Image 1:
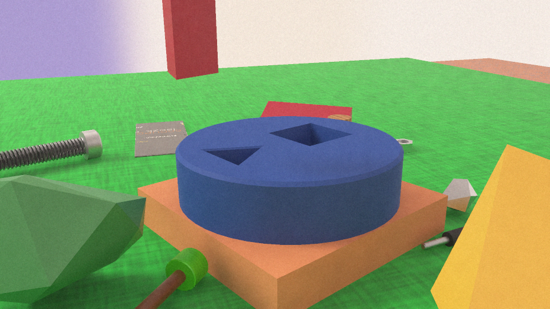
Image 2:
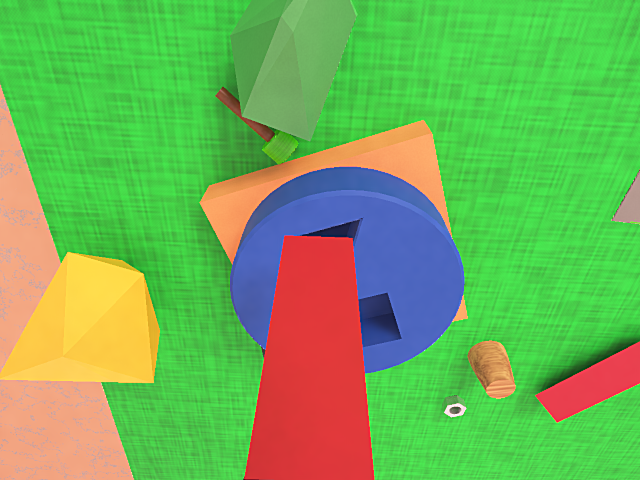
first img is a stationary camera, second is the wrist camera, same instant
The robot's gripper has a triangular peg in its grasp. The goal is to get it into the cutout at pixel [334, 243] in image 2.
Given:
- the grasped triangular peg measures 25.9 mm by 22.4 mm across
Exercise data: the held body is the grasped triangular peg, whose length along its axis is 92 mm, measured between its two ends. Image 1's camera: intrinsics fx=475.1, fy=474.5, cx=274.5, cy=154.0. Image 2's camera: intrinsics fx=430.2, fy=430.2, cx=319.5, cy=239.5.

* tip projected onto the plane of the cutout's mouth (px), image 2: [319, 201]
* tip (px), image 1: [187, 74]
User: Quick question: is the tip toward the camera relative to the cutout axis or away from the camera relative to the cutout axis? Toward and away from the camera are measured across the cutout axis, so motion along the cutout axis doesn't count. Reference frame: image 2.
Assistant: toward
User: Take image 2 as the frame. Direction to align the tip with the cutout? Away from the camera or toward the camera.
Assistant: away
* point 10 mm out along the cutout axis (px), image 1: [233, 134]
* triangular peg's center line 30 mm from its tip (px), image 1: [183, 8]
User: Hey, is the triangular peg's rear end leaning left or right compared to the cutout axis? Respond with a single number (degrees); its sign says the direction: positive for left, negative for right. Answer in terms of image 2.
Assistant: 0
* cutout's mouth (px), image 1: [234, 152]
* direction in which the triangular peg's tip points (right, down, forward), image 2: [0.02, -0.53, 0.85]
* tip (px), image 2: [317, 253]
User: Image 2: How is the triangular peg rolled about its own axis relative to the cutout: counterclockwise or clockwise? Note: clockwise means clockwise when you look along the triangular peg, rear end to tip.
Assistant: clockwise
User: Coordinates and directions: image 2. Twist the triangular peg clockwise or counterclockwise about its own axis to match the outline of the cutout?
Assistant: counterclockwise
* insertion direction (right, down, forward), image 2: [0.02, -0.53, 0.85]
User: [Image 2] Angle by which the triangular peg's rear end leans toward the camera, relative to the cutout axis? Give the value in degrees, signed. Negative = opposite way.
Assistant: 0
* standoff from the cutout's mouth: 4.44 cm
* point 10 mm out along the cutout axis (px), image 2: [335, 254]
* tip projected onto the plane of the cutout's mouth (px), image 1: [193, 163]
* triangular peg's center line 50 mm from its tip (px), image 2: [314, 348]
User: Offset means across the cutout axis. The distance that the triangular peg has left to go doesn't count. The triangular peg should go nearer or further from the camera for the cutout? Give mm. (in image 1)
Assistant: Further, 13.3 mm.
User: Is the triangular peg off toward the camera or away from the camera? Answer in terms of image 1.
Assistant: toward the camera
